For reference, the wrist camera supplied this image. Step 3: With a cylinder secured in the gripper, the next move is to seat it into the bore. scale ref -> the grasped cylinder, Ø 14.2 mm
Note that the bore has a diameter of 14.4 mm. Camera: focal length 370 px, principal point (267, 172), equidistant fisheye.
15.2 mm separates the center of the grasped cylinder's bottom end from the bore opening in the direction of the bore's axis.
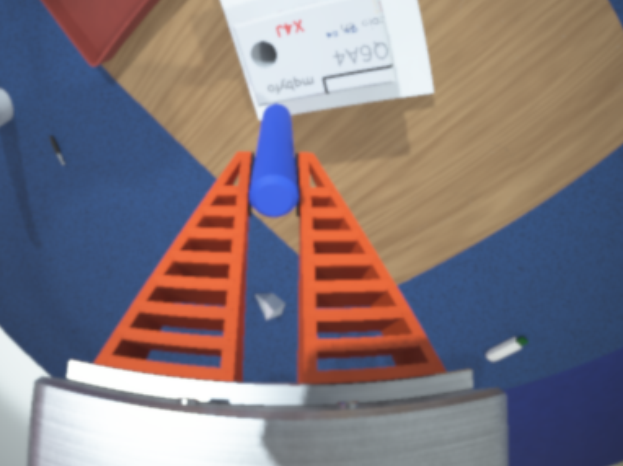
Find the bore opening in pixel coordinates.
(263, 54)
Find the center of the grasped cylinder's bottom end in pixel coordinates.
(276, 116)
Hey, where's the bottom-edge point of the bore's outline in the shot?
(263, 68)
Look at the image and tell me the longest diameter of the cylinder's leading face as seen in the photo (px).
21 px
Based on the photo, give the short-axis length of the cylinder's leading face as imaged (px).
20 px
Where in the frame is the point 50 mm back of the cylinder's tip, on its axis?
(275, 154)
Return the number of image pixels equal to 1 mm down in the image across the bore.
1.9
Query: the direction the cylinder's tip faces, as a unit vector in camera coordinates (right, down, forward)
[0.03, -0.42, 0.91]
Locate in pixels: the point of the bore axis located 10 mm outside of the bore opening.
(257, 58)
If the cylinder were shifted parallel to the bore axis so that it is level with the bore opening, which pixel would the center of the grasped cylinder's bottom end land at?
(284, 106)
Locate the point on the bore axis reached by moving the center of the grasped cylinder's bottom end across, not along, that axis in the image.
(253, 61)
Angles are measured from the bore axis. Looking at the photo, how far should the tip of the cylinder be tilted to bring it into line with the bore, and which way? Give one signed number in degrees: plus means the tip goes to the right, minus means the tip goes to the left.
16°
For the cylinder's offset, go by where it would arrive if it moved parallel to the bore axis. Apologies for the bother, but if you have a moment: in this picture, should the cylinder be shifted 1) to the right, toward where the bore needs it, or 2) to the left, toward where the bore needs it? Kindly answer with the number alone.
2
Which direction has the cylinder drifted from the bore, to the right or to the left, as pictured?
It has drifted to the right.
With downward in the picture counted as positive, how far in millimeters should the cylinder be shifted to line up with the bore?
-27.4 mm
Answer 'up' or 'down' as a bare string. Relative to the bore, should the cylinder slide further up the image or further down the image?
up
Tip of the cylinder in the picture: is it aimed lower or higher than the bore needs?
lower
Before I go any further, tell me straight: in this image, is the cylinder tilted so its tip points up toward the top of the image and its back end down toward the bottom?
No
